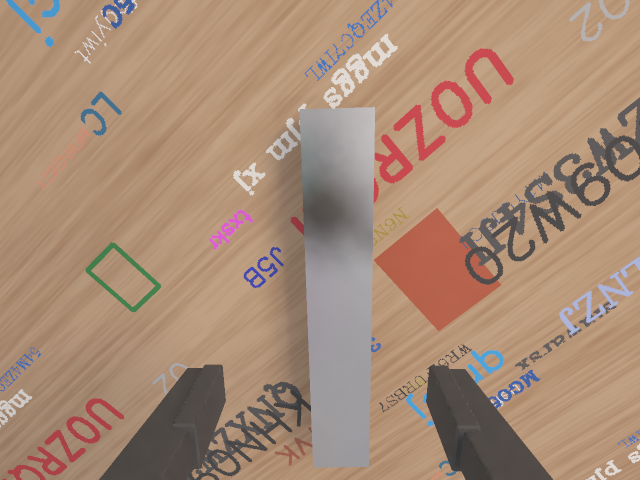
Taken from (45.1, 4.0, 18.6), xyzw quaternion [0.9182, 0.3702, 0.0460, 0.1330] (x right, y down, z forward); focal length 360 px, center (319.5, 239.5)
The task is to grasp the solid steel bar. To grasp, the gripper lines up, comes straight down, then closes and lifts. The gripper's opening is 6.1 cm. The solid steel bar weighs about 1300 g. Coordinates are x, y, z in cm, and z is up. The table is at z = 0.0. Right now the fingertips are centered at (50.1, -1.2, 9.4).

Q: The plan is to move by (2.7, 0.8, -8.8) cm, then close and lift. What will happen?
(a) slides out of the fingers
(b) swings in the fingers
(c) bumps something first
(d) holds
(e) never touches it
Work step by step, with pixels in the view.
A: Open fingertips: (314, 297) and (426, 297)
Their height above the table: 0.6 cm
Way in: a finger hits the solid steel bar at (311, 328).
Answer: c

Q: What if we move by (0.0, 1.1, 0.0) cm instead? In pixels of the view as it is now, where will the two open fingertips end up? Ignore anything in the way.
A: (247, 361) and (454, 361)

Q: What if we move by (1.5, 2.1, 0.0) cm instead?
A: (308, 368) and (514, 369)

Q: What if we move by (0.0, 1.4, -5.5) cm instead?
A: (278, 281) and (417, 281)
